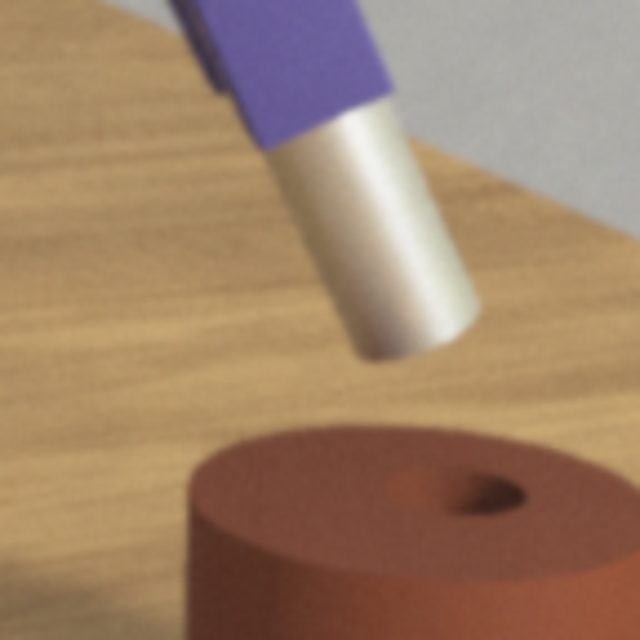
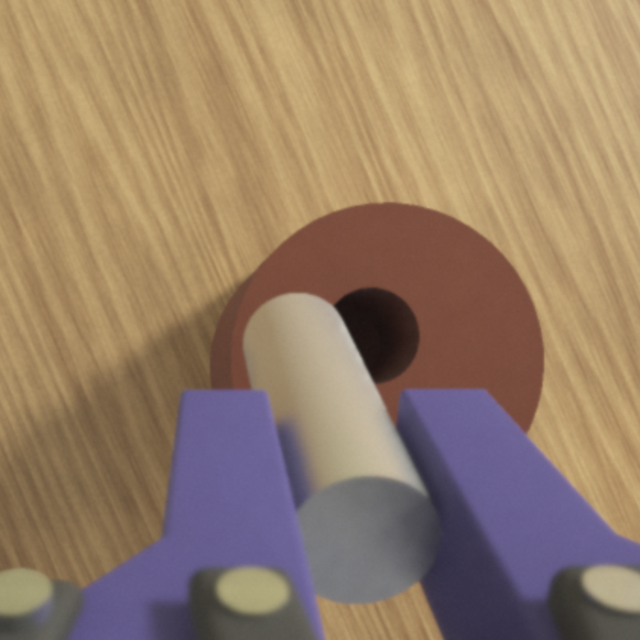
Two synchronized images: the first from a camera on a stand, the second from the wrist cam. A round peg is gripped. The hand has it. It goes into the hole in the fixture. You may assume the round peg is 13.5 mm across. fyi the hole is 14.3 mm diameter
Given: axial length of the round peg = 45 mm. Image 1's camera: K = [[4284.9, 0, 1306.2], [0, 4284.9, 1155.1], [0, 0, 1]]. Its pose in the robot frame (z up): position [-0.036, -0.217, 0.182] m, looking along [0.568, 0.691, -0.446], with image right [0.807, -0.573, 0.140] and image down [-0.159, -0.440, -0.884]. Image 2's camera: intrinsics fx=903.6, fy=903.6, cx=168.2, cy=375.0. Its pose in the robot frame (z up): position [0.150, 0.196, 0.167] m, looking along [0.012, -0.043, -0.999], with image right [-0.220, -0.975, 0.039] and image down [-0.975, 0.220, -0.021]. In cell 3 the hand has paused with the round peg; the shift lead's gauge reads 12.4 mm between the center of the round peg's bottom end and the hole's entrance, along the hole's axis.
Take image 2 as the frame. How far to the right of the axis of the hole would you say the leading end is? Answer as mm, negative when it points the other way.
-14
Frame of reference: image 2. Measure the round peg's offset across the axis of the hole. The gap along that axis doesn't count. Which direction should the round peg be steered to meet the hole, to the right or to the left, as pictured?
It should be steered to the right.
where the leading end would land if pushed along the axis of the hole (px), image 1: (411, 446)
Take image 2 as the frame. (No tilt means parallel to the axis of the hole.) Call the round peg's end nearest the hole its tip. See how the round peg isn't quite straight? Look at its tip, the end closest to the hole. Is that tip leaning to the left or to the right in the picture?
Right
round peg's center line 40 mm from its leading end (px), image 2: (352, 511)
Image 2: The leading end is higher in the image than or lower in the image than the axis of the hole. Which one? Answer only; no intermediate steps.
lower
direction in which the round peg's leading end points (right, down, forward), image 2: [-0.01, -0.42, 0.91]
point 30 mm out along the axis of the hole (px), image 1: (471, 198)
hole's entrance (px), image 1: (456, 491)
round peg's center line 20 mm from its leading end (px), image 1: (335, 151)
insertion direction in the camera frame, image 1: [-0.14, 0.88, 0.45]
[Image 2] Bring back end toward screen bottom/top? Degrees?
Toward screen top, 26°
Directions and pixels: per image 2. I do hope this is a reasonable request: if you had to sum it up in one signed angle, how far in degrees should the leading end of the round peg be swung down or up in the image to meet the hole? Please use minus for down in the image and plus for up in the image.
-26°
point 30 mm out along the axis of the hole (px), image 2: (441, 318)
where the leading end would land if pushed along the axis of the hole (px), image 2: (279, 346)
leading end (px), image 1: (417, 329)
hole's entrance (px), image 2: (371, 335)
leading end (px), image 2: (294, 341)
